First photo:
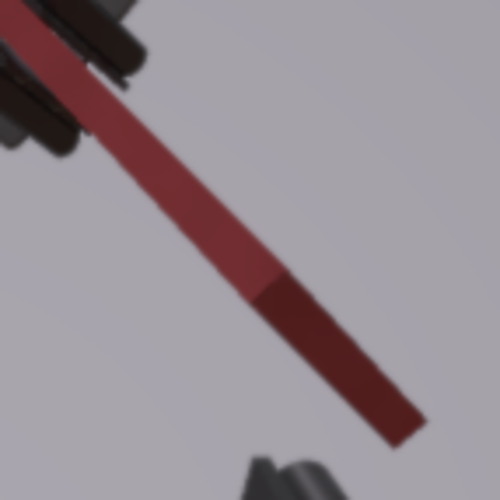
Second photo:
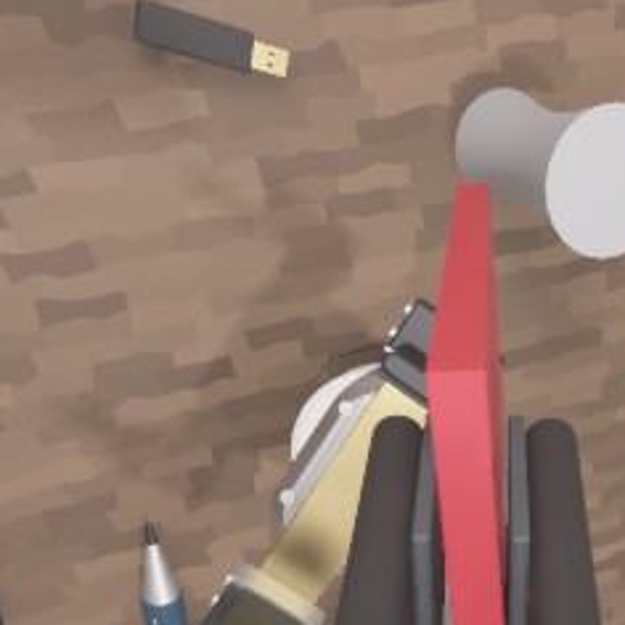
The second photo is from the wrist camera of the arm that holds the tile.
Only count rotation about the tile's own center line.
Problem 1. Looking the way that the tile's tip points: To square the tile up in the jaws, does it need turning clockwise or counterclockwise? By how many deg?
4° clockwise
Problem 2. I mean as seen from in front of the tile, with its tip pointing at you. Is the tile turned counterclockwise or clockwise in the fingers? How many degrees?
4° clockwise
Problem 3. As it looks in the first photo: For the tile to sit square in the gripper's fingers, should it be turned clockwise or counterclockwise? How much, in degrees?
4° counterclockwise
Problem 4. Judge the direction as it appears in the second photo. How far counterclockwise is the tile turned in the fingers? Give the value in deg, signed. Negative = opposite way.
4
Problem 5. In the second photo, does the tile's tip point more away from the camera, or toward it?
away
